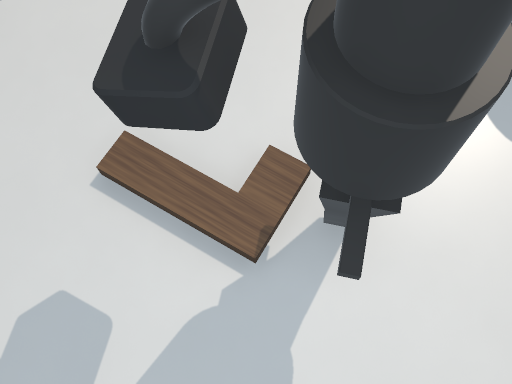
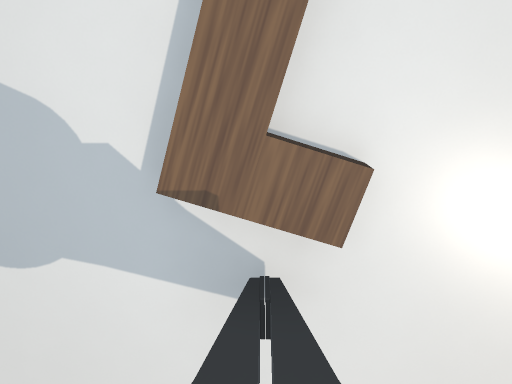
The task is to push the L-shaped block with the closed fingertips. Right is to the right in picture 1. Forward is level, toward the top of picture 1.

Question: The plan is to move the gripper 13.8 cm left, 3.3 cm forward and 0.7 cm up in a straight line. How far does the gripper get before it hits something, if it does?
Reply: About 2.1 cm
